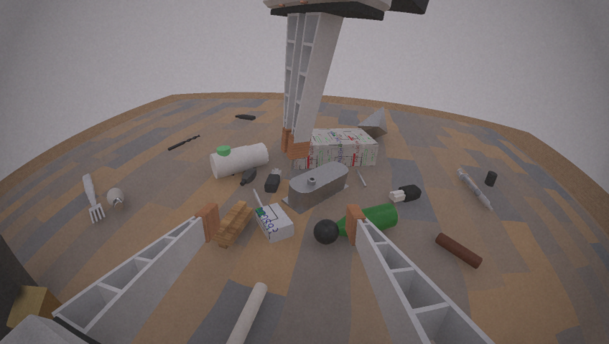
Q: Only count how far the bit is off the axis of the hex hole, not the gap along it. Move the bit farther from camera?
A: Yes

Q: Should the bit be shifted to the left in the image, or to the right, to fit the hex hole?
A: It should be shifted to the right.

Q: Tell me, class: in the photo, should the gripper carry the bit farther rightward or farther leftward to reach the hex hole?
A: It should carry it farther rightward.
